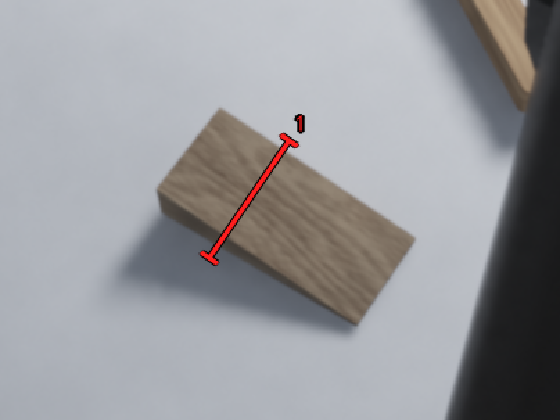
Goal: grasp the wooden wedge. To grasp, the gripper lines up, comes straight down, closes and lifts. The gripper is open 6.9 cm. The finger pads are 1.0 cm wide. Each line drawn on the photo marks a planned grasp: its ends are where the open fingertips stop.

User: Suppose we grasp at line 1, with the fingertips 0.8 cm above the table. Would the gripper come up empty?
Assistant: No
